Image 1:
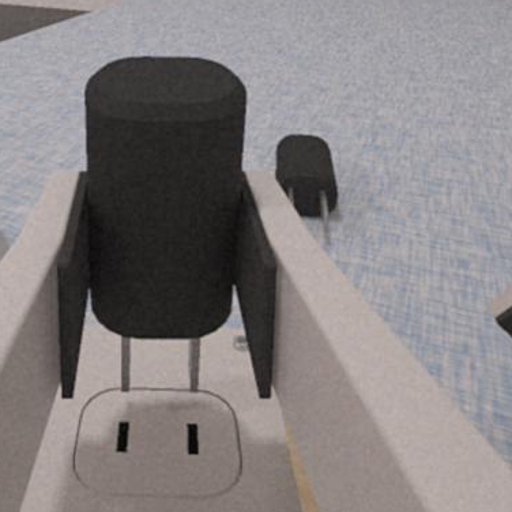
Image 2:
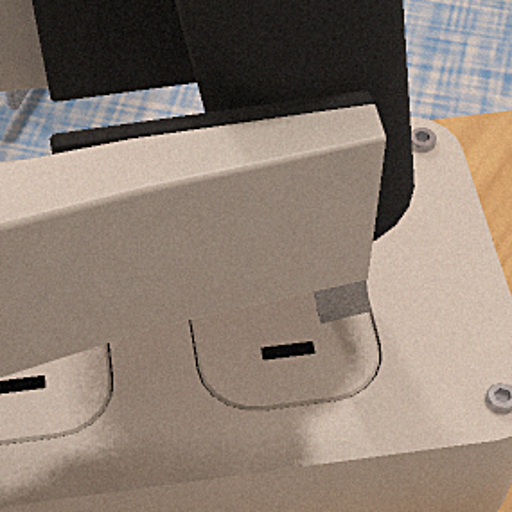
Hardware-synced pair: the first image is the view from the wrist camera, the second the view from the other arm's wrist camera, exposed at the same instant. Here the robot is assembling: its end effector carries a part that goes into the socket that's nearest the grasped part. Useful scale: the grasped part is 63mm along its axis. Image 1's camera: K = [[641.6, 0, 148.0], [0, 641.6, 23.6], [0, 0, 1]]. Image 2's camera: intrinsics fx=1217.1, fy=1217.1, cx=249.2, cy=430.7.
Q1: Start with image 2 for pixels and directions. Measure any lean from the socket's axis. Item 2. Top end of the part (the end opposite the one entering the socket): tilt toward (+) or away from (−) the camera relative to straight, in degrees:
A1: 3°

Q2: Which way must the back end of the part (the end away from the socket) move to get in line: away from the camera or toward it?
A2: Away from the camera

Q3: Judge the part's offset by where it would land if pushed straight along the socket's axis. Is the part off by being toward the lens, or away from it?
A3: Away from the lens, 1 mm.

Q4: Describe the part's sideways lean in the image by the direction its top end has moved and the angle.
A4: Left, 9°

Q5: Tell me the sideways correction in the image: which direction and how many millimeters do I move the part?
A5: Left, 7 mm

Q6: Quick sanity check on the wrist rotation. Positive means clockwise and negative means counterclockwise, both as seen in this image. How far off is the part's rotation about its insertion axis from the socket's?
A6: -2°
